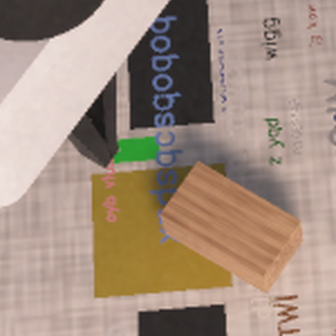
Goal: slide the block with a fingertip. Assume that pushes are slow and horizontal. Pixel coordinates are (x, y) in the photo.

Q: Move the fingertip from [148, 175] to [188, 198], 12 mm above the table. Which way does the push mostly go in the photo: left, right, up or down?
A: right

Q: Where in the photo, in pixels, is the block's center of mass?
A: [232, 227]

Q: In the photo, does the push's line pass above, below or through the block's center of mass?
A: Through it

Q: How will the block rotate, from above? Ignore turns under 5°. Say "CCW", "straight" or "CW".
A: straight
